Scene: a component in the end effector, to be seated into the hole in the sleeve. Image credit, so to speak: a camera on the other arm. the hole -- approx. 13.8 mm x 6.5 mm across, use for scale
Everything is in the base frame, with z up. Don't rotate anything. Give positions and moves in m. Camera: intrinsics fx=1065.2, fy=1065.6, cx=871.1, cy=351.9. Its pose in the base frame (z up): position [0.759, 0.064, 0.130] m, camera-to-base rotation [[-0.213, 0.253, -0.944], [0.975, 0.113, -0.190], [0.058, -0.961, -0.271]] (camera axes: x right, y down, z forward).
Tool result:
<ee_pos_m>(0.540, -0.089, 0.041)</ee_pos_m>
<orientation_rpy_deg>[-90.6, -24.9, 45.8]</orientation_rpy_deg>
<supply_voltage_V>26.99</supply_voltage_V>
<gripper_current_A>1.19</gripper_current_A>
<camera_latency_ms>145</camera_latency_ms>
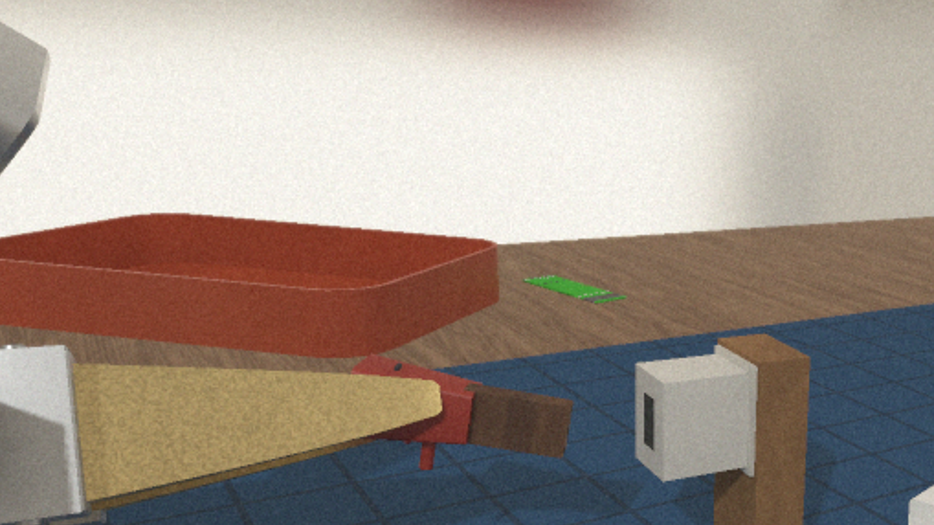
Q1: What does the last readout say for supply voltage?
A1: 26.99 V
